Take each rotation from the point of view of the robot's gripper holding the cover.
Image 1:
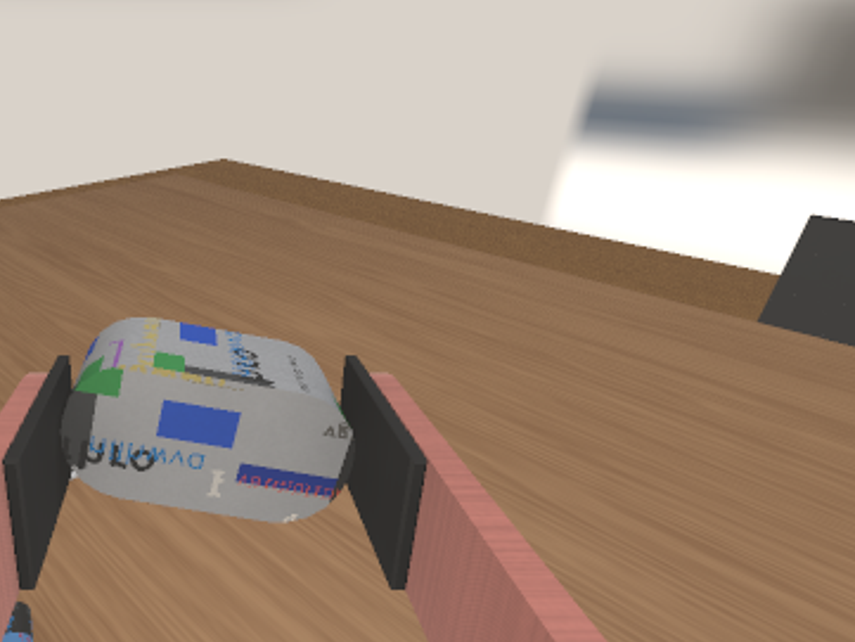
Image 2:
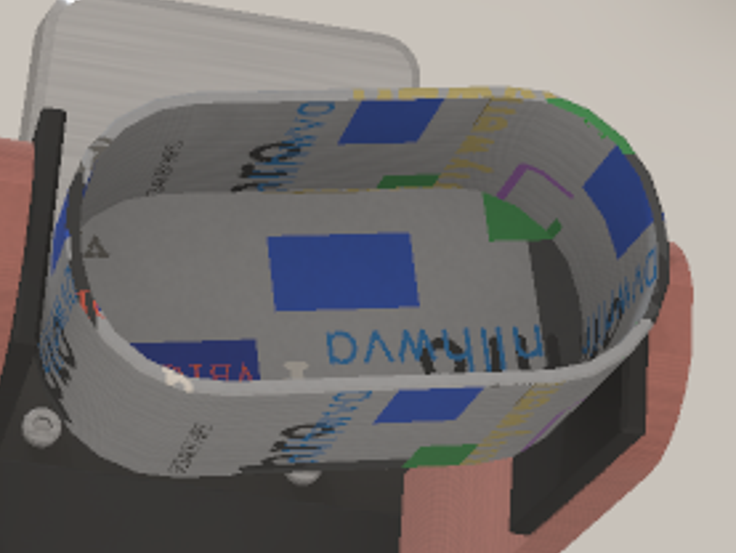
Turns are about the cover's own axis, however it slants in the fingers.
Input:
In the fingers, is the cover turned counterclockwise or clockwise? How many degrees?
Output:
Clockwise, 11.0 degrees
